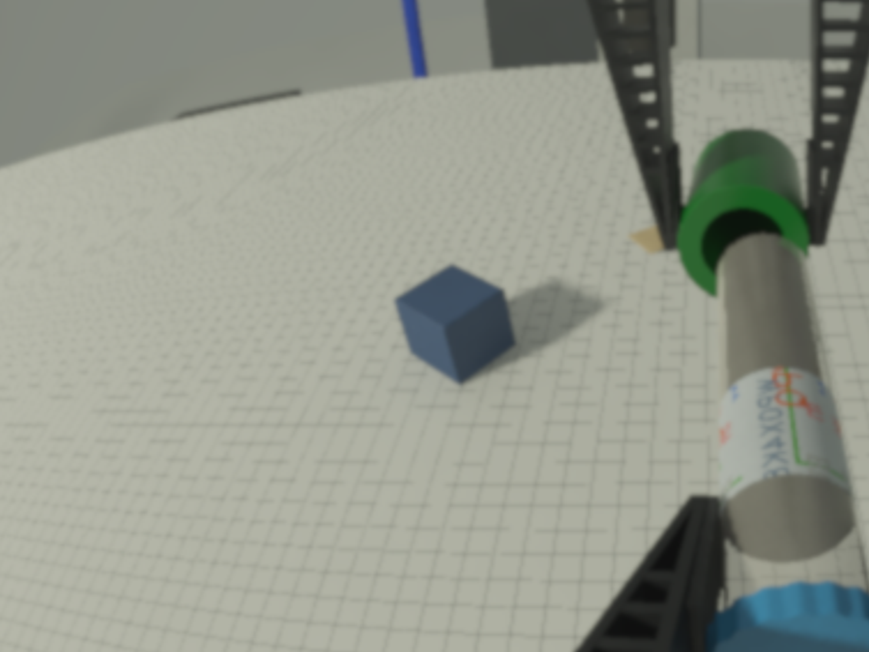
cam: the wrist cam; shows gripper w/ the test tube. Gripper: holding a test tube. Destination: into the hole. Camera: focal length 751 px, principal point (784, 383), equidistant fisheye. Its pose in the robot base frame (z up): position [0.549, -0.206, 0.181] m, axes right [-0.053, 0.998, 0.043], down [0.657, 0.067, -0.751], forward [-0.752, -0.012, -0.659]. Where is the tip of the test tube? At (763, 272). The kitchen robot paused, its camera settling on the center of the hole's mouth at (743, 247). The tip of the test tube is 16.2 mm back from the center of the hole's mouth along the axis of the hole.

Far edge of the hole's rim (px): (743, 285)
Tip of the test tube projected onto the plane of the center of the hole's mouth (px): (763, 244)
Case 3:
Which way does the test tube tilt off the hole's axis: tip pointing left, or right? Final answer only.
Left
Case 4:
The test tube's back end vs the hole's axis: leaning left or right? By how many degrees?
3° right
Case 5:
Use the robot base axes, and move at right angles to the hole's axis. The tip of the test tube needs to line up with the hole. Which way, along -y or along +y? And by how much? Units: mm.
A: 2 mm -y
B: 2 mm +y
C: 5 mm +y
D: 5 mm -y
D
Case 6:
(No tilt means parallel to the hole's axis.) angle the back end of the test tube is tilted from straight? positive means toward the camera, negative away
-3°
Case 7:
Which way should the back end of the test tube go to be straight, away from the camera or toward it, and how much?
Toward the camera, 3 degrees.
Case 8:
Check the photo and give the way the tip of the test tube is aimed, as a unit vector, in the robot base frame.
[-0.99, -0.13, -0.04]
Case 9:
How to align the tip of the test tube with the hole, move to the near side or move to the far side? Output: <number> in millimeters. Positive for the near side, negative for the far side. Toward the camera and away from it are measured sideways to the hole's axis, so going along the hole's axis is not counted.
-1
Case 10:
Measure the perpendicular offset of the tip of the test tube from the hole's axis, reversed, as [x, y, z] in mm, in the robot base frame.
[0.5, -5.1, -1.0]
